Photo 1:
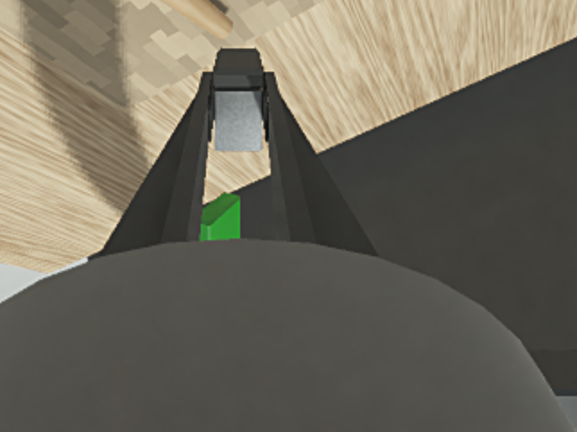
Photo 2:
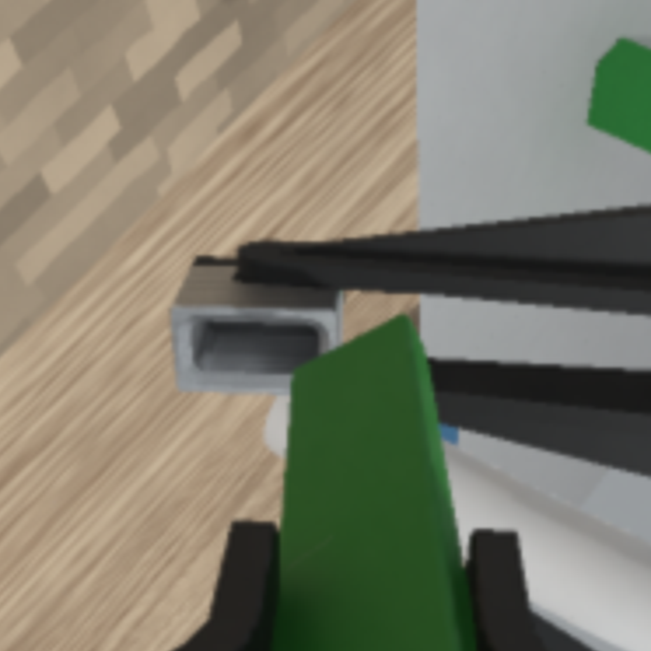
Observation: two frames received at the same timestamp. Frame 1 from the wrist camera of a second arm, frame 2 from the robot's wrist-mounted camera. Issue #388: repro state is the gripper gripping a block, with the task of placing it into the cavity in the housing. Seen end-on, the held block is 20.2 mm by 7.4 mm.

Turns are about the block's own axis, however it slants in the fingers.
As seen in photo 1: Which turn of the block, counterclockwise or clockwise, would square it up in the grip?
counterclockwise
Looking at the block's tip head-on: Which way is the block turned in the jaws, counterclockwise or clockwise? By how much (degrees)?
clockwise, 30 degrees
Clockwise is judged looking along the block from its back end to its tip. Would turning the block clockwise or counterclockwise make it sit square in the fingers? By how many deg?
clockwise, 30 degrees
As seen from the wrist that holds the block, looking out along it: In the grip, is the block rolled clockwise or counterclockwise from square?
counterclockwise
